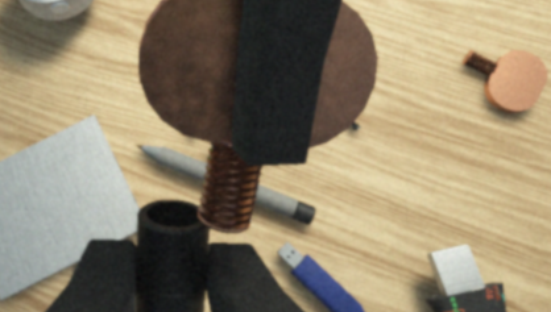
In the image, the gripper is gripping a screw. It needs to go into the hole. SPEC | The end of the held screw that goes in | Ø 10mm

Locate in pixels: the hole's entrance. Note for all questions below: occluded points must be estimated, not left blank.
[173, 214]
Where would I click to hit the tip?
[223, 220]
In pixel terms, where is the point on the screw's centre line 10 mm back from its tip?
[233, 170]
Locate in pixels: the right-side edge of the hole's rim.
[201, 216]
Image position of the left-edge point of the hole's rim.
[146, 211]
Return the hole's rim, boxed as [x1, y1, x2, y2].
[146, 202, 201, 227]
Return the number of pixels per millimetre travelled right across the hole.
5.4
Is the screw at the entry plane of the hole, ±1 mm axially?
Yes
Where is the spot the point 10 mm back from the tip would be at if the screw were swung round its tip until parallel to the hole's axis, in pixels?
[227, 168]
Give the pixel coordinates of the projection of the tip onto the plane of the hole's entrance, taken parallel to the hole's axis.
[223, 223]
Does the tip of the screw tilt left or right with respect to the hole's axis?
Left
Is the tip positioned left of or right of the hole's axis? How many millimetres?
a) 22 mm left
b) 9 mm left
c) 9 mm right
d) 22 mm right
c
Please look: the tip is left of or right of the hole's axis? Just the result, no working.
Right
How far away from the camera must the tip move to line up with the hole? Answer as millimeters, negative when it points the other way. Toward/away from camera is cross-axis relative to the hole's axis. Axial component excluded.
2
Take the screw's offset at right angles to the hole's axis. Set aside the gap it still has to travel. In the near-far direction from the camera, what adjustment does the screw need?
Move it farther from the camera.
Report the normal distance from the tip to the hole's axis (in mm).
9
